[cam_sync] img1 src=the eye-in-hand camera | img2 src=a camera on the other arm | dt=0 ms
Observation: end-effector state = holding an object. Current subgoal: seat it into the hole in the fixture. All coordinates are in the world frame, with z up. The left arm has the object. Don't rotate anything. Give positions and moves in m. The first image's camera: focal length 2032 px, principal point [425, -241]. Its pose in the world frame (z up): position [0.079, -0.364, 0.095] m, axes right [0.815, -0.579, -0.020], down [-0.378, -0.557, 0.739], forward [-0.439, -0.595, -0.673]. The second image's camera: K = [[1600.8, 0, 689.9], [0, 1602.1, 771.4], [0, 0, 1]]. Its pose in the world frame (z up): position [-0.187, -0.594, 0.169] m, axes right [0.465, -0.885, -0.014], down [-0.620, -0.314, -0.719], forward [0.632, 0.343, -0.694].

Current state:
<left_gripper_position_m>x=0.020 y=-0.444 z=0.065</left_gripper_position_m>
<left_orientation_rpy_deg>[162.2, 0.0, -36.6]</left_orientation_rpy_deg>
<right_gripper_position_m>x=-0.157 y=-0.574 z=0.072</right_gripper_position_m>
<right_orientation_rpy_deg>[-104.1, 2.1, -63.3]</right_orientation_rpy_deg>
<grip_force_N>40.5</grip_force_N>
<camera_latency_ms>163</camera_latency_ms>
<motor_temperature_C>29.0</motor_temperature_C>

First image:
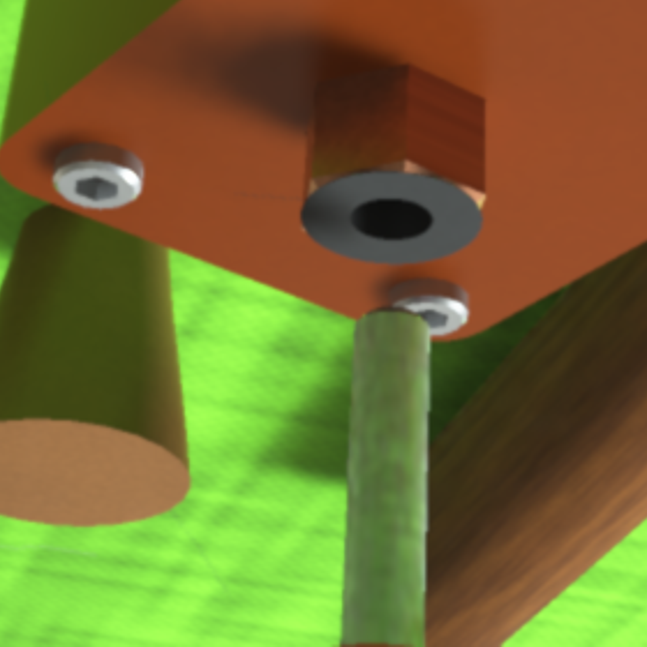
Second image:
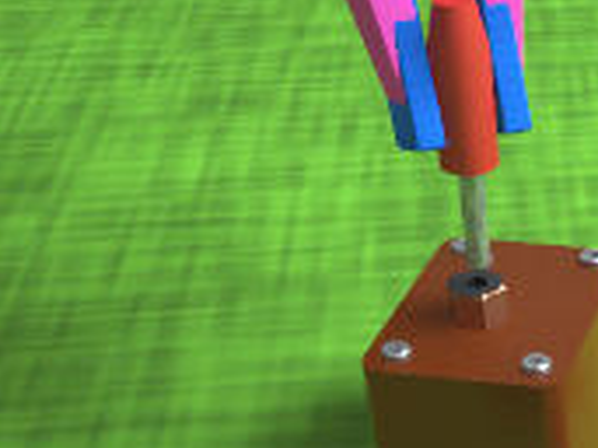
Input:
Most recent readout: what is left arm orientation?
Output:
[162.2, 0.0, -36.6]
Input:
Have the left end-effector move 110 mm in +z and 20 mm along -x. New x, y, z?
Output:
x=0.000 y=-0.444 z=0.175
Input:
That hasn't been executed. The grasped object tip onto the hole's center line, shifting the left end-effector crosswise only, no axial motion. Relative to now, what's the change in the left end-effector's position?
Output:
x=0.002 y=0.002 z=0.000
